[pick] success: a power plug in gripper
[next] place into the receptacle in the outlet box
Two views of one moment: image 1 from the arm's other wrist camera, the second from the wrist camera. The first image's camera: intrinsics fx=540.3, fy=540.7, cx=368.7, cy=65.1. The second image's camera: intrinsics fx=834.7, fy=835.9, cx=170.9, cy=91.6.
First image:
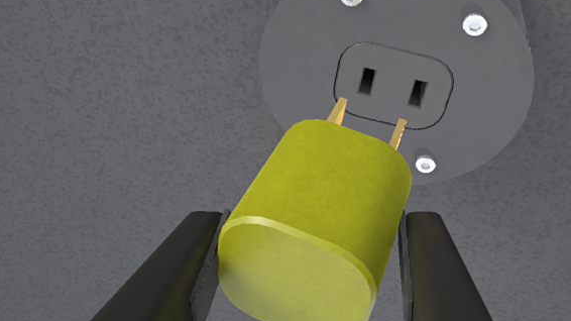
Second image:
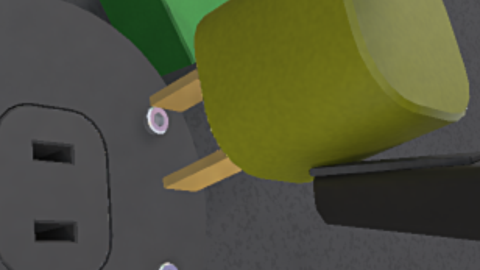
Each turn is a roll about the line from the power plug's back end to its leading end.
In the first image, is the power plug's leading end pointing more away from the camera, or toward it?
Away
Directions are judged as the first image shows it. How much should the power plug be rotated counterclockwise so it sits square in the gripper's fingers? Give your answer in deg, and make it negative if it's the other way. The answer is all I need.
+12
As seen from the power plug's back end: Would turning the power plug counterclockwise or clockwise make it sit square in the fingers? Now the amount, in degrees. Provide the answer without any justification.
12° counterclockwise
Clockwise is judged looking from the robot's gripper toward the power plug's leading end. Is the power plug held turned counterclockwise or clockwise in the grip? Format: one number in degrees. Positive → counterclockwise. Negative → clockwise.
-12
